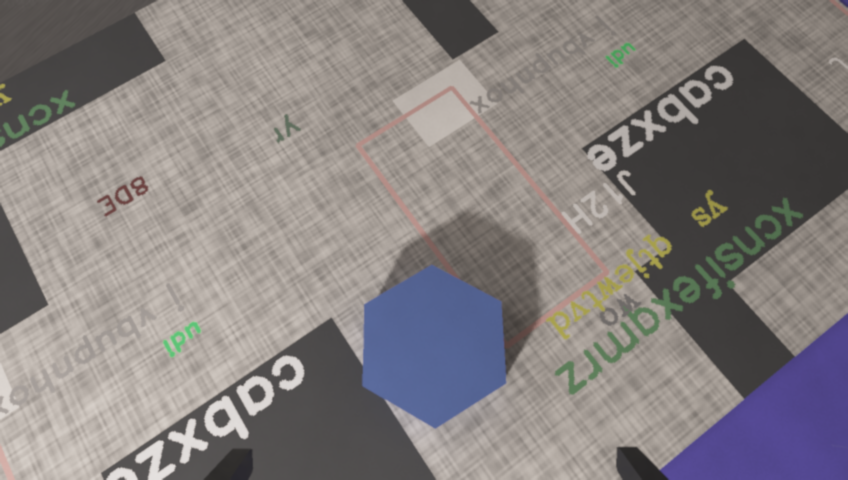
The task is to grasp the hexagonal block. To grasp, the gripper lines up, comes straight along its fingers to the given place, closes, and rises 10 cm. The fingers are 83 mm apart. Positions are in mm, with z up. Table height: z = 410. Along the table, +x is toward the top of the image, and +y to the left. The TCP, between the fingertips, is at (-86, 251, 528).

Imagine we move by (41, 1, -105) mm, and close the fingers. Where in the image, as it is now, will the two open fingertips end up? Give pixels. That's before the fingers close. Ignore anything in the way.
(338, 339) and (525, 337)

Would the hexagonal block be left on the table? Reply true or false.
false

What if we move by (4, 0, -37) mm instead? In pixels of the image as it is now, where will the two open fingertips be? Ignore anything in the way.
(294, 433) and (573, 431)
